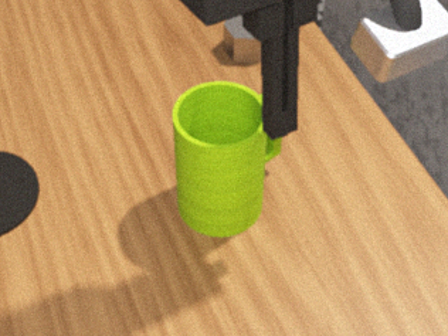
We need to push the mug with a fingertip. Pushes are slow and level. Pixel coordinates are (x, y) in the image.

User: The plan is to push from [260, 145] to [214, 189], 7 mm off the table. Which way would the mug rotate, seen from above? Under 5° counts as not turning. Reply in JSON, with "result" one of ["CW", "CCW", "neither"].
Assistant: {"result": "CCW"}
